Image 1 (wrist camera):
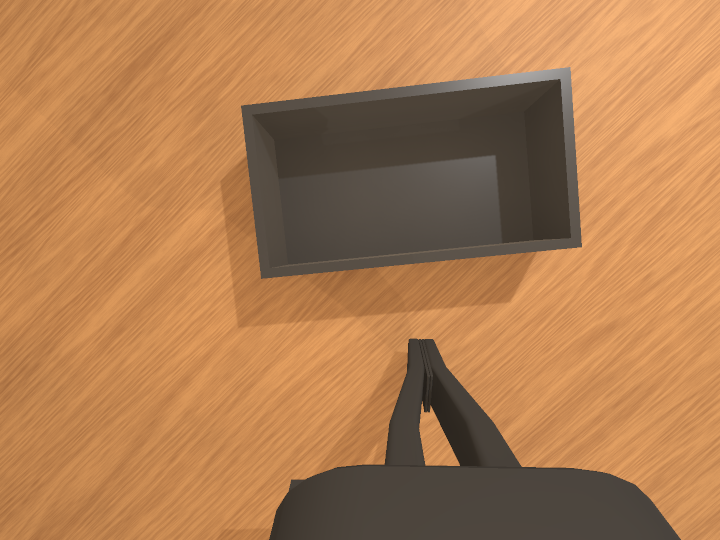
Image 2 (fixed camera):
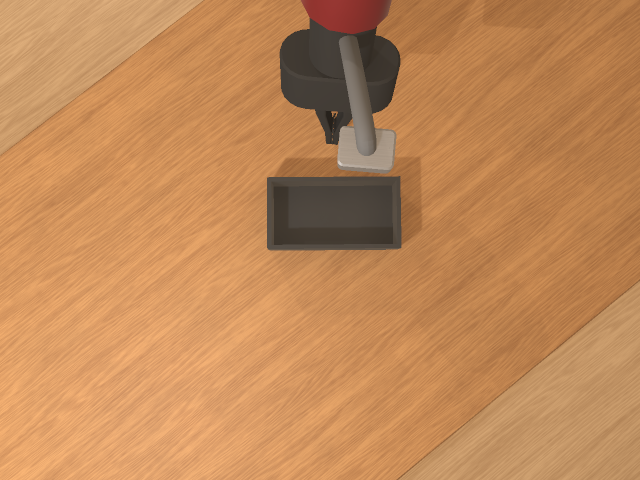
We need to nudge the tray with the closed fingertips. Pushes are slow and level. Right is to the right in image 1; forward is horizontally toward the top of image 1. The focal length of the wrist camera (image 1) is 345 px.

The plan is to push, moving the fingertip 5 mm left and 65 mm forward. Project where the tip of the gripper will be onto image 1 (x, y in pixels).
(410, 220)

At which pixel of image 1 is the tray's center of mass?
(405, 186)

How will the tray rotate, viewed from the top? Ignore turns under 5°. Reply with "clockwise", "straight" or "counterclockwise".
straight

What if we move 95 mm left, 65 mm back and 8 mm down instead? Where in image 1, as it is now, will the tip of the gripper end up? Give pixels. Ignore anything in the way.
(235, 471)

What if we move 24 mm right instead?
(470, 356)

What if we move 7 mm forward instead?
(420, 342)

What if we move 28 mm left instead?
(361, 355)
